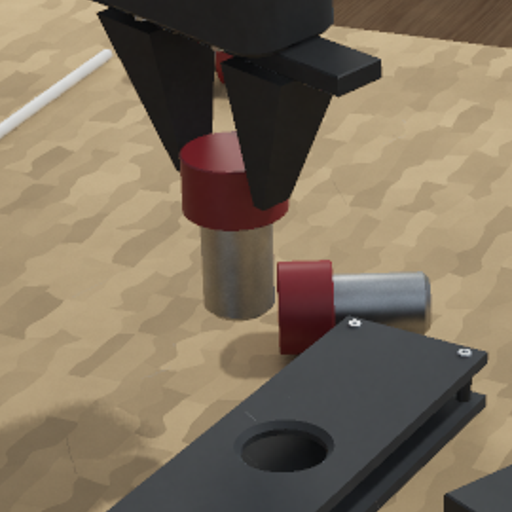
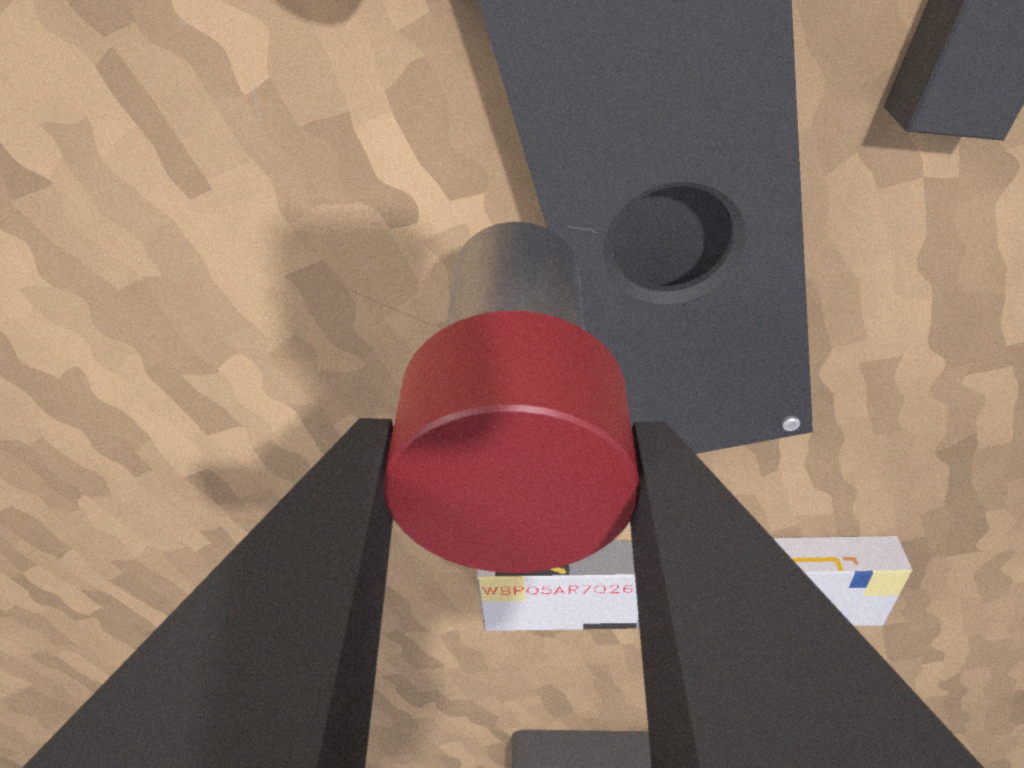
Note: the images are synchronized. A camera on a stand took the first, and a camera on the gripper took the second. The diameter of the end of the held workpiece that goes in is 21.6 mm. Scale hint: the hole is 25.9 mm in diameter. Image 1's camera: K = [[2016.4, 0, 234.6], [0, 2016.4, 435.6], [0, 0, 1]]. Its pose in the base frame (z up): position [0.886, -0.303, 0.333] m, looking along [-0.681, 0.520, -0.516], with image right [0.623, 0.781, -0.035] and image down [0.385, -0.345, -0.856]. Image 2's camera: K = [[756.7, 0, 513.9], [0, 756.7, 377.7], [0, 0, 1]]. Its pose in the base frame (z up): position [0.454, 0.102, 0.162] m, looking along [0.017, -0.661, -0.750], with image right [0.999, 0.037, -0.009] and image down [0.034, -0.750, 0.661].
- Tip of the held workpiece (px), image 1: [239, 307]
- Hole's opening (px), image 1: [283, 445]
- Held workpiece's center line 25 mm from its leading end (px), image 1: [236, 232]
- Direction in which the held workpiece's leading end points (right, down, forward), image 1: [0.04, 0.86, 0.51]
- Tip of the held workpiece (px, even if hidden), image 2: [516, 270]
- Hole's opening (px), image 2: [674, 246]
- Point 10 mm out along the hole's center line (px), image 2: [681, 272]
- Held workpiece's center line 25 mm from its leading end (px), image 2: [514, 364]
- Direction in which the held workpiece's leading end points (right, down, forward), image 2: [0.01, -0.66, 0.75]
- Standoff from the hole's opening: 29 mm
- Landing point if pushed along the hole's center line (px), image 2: [517, 191]
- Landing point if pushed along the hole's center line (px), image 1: [242, 390]
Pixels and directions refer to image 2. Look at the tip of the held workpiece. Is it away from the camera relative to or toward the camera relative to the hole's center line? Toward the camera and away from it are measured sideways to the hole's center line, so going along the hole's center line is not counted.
Toward
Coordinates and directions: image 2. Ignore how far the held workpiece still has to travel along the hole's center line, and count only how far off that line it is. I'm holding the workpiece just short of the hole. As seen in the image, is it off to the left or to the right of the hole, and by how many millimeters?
To the left, 30 mm
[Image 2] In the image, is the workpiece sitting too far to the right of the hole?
No
